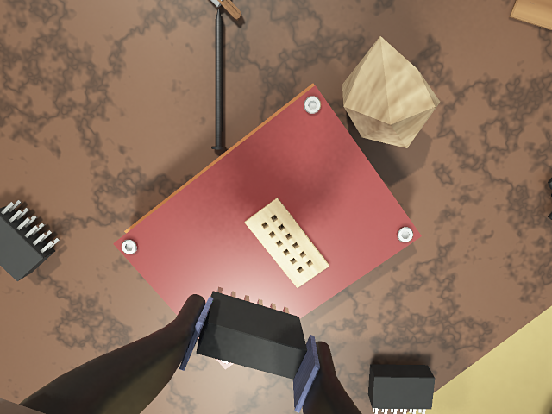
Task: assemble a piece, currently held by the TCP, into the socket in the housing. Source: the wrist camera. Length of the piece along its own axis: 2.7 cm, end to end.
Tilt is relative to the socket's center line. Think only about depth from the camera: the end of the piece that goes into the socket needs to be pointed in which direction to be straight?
Away from the camera
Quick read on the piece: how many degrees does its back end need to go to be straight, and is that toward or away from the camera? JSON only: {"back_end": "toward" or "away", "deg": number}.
{"back_end": "toward", "deg": 3.3}
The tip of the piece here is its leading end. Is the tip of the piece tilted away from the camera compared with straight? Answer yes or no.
no
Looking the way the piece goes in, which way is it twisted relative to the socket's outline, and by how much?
Counterclockwise, 31.4°
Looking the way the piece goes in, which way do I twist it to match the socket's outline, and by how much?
Clockwise, 31.4°
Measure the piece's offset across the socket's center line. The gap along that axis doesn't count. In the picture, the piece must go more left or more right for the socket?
More right
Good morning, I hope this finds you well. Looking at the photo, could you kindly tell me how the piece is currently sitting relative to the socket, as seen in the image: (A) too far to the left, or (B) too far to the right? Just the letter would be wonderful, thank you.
A
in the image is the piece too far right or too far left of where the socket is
too far left
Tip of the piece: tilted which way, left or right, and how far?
6.4° to the left
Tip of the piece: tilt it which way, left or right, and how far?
6.4° to the right
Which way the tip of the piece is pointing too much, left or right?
It points too much to the left.
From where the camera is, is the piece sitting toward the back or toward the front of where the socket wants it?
back
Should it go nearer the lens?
Yes
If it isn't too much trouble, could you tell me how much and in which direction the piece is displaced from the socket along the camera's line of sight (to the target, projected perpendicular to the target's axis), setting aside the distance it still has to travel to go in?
14.1 mm away from the camera
